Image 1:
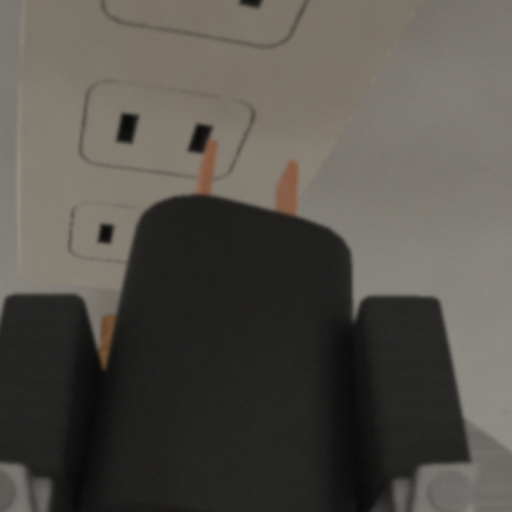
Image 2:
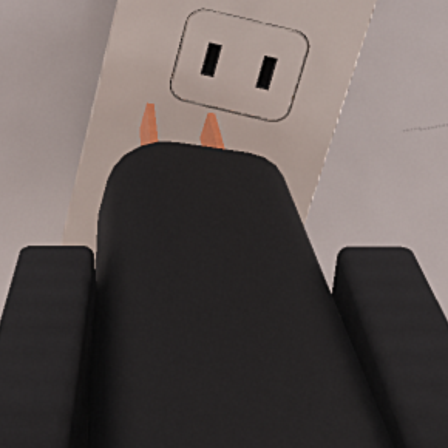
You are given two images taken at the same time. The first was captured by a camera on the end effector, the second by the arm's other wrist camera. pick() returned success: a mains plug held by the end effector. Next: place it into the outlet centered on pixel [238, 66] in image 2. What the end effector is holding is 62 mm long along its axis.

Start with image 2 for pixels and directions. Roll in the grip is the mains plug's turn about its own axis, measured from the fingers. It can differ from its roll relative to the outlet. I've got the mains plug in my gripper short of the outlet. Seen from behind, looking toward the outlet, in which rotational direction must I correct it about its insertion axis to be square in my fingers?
Counter-clockwise
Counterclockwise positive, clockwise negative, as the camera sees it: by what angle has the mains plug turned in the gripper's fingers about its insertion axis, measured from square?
-14°
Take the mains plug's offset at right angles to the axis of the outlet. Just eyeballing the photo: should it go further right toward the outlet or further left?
It should go further right.
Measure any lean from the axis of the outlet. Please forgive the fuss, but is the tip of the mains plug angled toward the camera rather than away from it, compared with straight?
Yes
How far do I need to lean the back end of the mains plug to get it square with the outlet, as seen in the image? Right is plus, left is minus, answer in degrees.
-4°
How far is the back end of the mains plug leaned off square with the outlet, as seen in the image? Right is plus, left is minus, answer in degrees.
4°
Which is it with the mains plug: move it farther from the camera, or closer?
Move it closer to the camera, 3.6 mm.
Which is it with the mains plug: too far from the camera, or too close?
Too far from the camera, 3.6 mm.
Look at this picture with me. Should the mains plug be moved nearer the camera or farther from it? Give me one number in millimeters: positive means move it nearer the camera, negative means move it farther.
+3.6 mm
